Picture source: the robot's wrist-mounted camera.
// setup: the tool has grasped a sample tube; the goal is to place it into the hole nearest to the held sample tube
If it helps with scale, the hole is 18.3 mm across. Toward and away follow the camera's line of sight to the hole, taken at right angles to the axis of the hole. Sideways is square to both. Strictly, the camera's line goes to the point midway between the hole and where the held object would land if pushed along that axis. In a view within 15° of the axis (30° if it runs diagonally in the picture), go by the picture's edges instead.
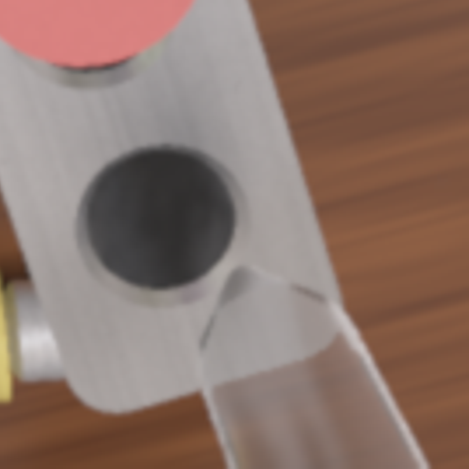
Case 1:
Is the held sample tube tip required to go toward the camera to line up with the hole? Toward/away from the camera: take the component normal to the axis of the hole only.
yes
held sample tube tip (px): [244, 282]
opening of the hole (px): [163, 226]
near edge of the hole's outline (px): [136, 160]
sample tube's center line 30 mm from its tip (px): [316, 446]
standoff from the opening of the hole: 11 mm
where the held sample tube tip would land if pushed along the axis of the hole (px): [224, 235]
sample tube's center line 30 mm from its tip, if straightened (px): [316, 447]
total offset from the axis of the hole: 8 mm
